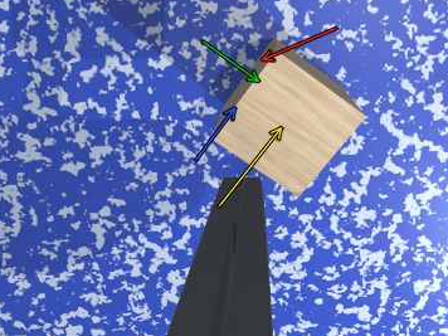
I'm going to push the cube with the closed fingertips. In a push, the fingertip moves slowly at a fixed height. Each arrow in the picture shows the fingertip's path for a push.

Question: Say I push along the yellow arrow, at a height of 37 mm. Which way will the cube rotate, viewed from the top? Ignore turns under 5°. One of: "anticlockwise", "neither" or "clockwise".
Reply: neither
